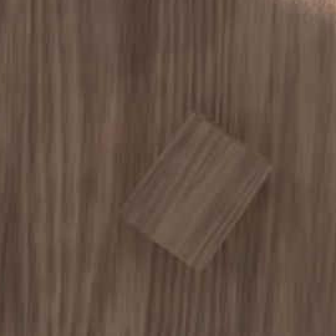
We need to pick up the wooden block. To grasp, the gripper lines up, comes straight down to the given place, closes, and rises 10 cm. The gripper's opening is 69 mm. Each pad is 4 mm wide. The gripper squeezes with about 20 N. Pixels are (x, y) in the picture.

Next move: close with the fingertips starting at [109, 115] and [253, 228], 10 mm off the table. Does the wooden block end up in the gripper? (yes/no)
yes
